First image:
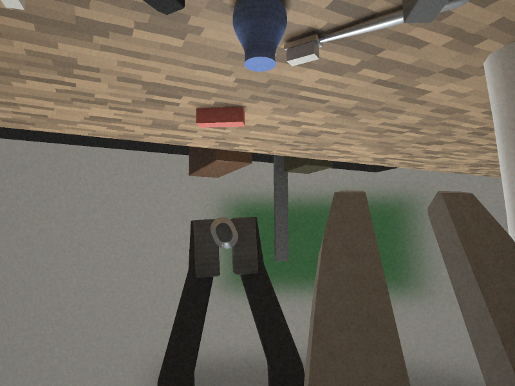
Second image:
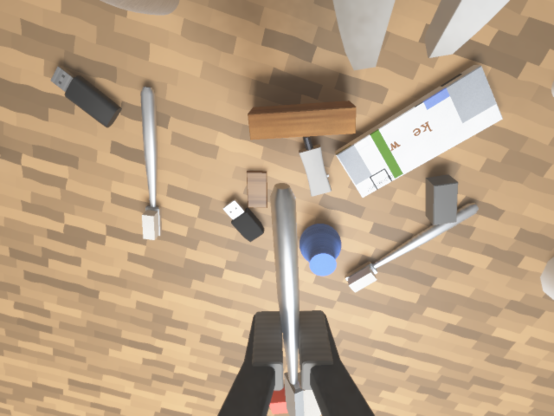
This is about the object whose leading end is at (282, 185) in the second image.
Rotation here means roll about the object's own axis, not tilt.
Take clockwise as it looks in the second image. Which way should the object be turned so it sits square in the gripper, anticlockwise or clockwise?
clockwise
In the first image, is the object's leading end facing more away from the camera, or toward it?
toward
